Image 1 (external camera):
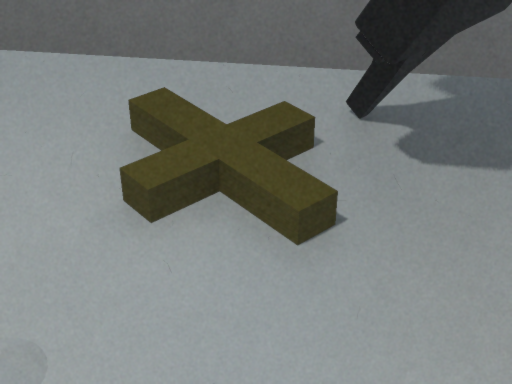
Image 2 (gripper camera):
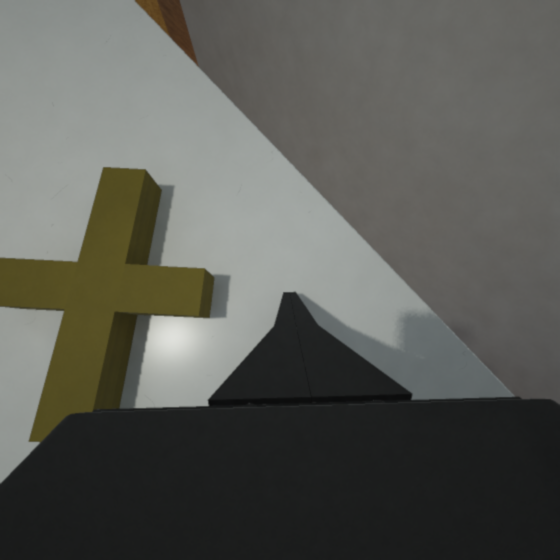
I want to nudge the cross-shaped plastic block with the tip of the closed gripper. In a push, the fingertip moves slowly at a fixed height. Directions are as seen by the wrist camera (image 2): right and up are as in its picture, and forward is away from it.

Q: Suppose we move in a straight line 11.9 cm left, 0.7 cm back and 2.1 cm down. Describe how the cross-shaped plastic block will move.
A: It slides, and turns clockwise by about 30° (seen from above).

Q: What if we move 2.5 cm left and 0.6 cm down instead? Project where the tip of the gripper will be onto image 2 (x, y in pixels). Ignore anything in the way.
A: [254, 311]

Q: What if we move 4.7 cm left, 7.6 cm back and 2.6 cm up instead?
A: [169, 251]

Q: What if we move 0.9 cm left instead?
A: [276, 302]
